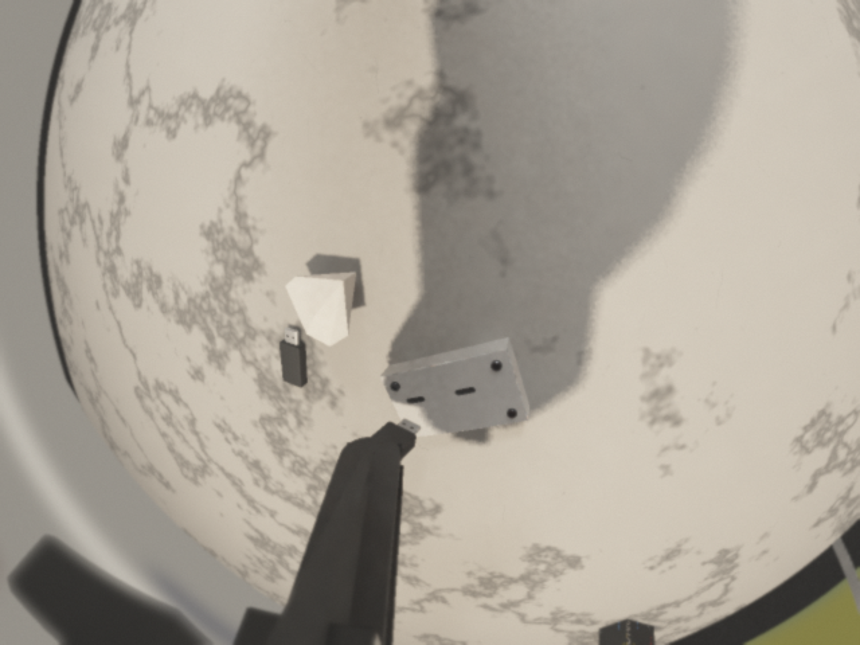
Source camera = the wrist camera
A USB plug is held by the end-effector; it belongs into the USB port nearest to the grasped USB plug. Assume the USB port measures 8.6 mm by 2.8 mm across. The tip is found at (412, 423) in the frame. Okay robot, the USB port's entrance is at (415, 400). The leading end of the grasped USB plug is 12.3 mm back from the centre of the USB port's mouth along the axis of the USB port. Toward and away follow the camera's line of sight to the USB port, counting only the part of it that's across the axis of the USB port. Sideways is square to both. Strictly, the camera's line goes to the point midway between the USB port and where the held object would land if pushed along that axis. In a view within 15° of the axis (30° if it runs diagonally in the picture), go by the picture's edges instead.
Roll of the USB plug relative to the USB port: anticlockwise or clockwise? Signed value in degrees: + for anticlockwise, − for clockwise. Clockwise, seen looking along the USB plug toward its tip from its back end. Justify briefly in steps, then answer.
Across its tip, its midline runs from (403, 419) to (421, 428)
Matched to the USB port, that would run from (404, 423) to (420, 423)
So it's rolled about 30° clockwise
Final answer: -30
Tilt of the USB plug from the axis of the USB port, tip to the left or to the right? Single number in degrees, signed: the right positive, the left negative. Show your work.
Tip at (412, 423)
10 mm back along its center line: (397, 437)
If it were straight, that would be at (403, 439)
The difference has a component of 6.1 px to the left
At about 2.73 px/mm, that's 6.1 / 2.73 = 2.2 mm
Its back end leans asin(2.2 / 10) = 13° that way, so its tip points to the right
Final answer: 13
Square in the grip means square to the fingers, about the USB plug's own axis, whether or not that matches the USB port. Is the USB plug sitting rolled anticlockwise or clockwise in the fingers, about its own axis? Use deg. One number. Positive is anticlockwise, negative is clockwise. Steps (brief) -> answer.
Across its tip, its midline runs from (403, 419) to (421, 428)
Square in the fingers, that would run from (403, 421) to (421, 426)
So it's rolled about 12° clockwise
Final answer: -12
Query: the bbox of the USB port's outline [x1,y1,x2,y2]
[406, 396, 425, 403]
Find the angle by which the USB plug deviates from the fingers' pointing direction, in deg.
31
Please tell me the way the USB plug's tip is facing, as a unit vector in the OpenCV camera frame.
[0.50, -0.30, 0.82]
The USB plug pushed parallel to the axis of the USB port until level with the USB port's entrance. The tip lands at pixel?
(421, 406)
